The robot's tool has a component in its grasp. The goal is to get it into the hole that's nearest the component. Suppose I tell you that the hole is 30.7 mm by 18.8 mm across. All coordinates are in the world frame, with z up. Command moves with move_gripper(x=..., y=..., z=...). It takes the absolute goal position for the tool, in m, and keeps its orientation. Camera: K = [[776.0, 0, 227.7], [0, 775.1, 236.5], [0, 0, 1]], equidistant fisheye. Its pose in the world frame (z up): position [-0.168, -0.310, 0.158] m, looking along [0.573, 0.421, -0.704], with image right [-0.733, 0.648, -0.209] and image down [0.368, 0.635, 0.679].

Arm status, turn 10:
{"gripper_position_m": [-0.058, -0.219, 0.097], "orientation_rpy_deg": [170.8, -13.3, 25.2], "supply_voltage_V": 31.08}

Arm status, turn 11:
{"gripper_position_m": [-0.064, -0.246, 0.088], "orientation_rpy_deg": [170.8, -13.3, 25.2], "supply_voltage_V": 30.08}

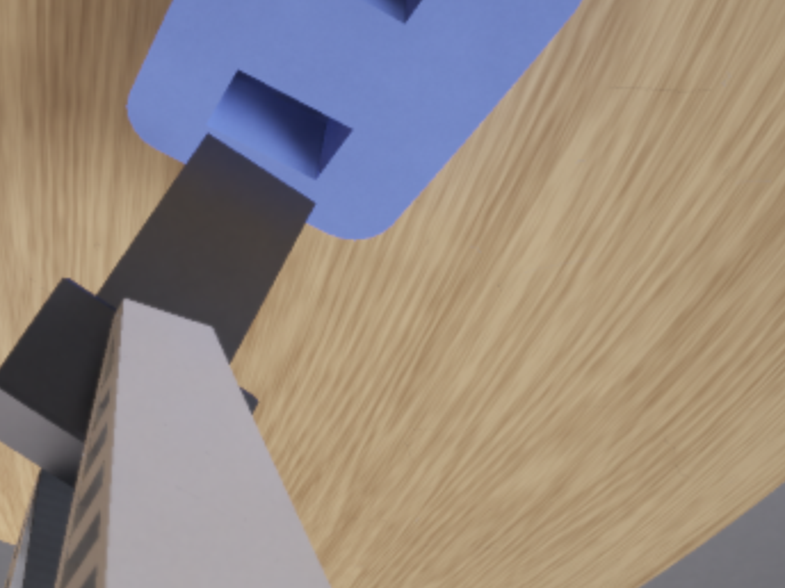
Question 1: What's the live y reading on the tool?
-0.246 m

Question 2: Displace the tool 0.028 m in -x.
move_gripper(x=-0.092, y=-0.246, z=0.088)

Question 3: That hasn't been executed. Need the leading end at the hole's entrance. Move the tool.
move_gripper(x=-0.065, y=-0.243, z=0.064)
